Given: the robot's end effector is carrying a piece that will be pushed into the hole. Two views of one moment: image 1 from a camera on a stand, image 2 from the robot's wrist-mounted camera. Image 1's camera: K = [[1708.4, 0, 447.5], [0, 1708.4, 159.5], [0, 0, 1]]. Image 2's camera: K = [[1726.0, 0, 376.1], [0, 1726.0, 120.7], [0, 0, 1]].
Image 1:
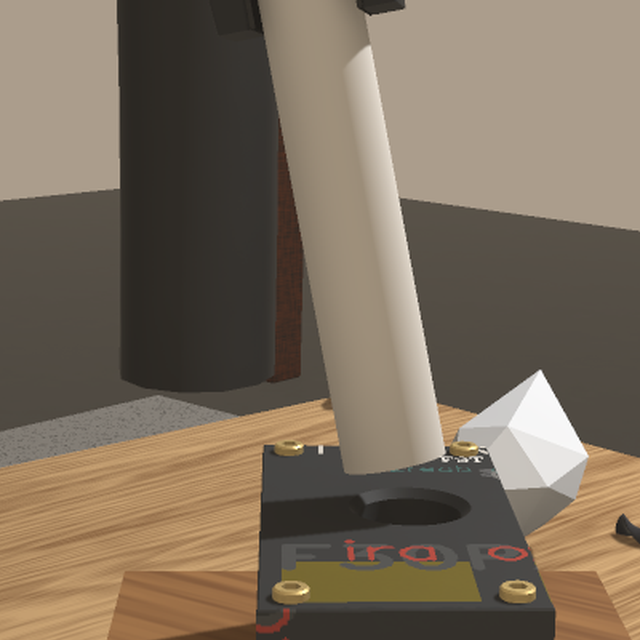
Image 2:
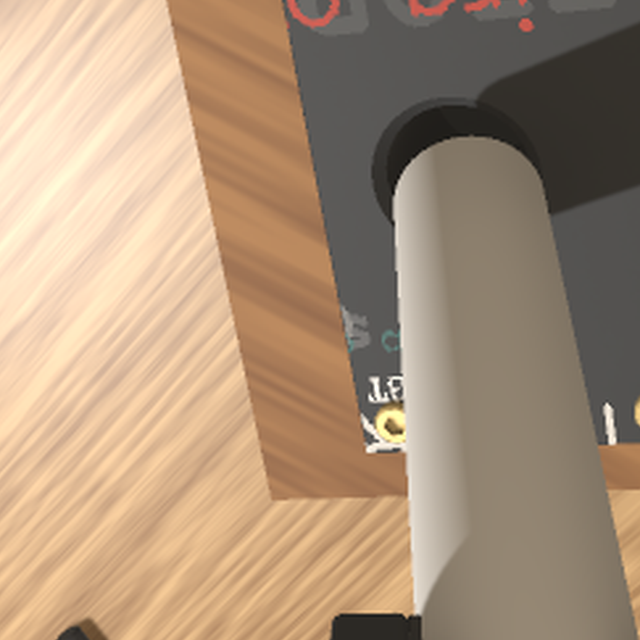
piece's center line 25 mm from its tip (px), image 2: (482, 308)
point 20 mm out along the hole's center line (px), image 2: (430, 239)
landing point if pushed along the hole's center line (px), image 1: (393, 505)
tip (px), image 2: (469, 203)
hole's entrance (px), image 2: (456, 178)
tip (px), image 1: (395, 461)
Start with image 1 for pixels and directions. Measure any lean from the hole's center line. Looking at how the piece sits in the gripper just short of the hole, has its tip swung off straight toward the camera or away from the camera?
Its tip has swung 7° toward the camera.
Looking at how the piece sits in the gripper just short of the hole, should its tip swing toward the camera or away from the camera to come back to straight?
Its tip should swing 7° away from the camera.
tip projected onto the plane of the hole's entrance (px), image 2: (479, 178)
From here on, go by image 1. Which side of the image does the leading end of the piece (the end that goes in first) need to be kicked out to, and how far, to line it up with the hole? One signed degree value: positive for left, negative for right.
12°
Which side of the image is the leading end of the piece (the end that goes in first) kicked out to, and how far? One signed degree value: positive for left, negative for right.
-12°
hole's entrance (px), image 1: (409, 505)
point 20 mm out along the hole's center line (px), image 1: (413, 403)
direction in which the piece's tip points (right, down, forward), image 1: [0.18, 0.98, -0.01]
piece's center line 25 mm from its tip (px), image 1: (371, 332)
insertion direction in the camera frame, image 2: [0.21, -0.35, 0.92]
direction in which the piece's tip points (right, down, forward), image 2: [-0.02, -0.45, 0.89]
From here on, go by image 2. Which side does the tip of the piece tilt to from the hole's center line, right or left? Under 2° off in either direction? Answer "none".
left
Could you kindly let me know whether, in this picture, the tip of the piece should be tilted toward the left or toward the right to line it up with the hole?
The tip should be tilted toward the right.
